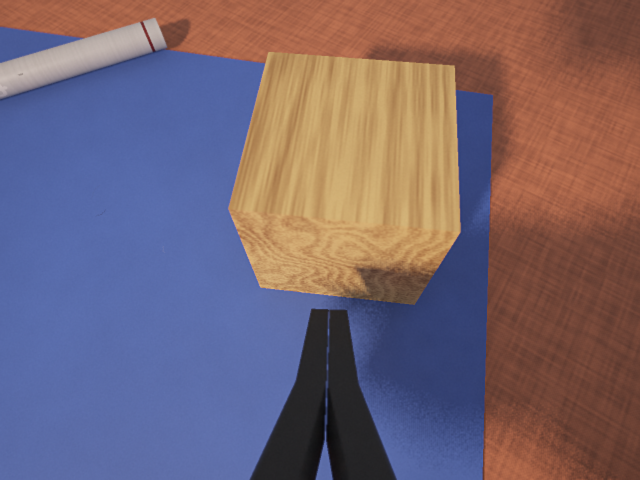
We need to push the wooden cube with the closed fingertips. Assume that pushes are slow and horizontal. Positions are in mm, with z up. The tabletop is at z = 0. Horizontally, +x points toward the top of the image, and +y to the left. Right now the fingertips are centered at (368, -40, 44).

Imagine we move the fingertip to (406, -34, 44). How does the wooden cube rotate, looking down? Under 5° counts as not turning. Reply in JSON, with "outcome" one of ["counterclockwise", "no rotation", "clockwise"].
{"outcome": "clockwise"}

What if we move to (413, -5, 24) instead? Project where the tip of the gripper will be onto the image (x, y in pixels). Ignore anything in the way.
(237, 231)

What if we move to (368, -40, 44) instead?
(328, 335)
